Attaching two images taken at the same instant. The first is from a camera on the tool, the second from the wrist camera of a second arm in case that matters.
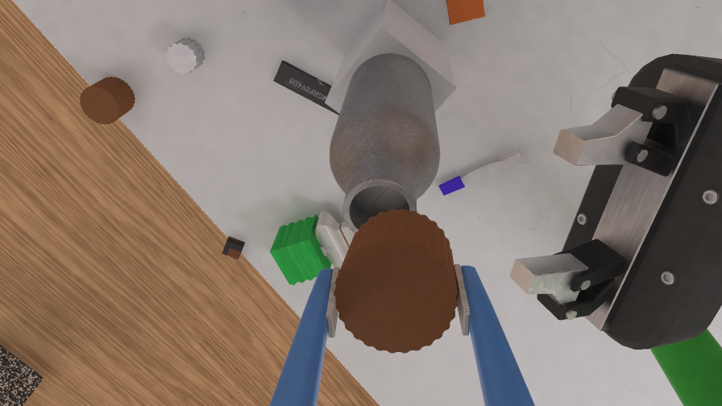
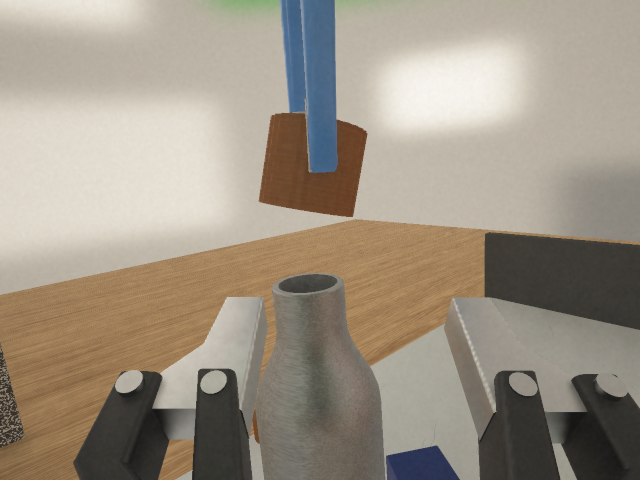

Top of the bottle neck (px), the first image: (379, 212)
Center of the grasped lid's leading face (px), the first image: (400, 258)
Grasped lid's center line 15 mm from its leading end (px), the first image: (397, 277)
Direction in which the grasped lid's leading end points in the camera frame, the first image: [0.12, -0.28, 0.95]
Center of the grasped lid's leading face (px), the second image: (306, 209)
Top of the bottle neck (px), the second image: (307, 282)
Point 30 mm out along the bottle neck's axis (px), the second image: (301, 207)
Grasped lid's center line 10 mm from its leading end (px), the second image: (310, 181)
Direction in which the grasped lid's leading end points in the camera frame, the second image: [-0.16, 0.98, 0.11]
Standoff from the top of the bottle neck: 30 mm
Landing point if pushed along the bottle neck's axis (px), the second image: (313, 289)
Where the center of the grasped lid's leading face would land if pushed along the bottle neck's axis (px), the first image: (400, 210)
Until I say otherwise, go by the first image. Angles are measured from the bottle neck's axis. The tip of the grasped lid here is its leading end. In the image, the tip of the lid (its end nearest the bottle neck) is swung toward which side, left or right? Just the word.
right
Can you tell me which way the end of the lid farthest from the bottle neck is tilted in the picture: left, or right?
Left
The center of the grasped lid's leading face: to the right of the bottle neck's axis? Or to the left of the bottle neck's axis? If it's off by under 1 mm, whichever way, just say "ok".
Right
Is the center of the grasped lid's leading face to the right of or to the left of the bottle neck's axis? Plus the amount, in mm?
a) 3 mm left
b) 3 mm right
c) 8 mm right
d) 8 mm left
c
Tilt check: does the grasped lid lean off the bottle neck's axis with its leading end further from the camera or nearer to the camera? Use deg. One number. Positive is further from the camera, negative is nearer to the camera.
+14
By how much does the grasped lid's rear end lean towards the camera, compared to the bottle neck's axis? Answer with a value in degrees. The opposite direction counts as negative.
+14
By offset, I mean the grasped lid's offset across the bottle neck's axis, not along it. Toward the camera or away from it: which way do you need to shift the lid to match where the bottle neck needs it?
Away
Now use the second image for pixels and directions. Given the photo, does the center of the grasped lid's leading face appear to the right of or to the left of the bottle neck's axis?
Right
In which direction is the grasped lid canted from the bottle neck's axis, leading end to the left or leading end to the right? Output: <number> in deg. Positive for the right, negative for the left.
-14
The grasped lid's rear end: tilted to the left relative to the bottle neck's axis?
No
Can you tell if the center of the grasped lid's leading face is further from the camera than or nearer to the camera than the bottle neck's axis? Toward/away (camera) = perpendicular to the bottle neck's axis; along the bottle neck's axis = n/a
Nearer
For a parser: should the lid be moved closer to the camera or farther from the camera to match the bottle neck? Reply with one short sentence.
It should be moved farther from the camera.
